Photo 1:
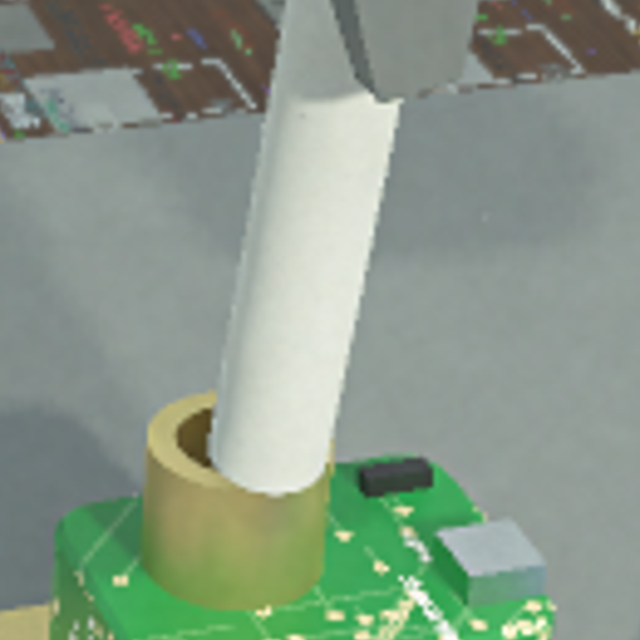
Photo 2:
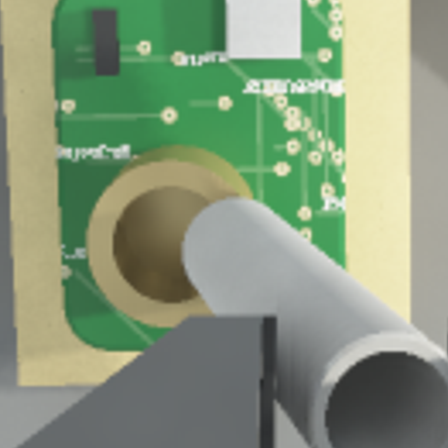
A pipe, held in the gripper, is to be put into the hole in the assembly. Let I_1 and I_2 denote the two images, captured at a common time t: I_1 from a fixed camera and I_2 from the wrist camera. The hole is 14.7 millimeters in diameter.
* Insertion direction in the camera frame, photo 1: [-0.03, 0.87, 0.50]
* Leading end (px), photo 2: x=235, y=251
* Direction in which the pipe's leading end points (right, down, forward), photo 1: [-0.08, 0.75, 0.65]

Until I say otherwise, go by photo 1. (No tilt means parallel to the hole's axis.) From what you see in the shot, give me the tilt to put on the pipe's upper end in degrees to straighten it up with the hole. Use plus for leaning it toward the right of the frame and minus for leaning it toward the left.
-4°

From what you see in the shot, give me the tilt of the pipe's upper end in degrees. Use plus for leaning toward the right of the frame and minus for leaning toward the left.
4°
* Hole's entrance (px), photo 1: x=240, y=439
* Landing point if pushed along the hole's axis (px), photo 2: x=236, y=246

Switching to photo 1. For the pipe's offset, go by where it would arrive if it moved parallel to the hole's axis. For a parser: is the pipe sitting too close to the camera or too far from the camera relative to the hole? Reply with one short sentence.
It is too close to the camera.

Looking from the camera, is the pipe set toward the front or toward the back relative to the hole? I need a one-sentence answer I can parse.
It is set toward the front.

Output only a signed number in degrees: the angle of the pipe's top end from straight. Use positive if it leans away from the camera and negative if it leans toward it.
-10

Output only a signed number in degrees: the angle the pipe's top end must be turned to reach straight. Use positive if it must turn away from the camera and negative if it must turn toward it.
10
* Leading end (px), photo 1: x=267, y=452
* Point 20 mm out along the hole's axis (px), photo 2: x=159, y=276
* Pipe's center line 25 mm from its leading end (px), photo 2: x=274, y=292
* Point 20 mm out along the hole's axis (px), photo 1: x=252, y=286
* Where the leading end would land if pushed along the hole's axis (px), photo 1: x=265, y=478
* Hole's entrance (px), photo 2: x=171, y=245
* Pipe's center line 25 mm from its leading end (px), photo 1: x=299, y=282

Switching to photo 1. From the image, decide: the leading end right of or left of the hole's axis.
Right

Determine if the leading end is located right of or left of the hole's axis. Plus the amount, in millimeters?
Right, 3 mm

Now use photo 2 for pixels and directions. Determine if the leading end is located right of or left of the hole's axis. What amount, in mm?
Right, 8 mm

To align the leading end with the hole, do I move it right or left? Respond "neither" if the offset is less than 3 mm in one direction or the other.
Left
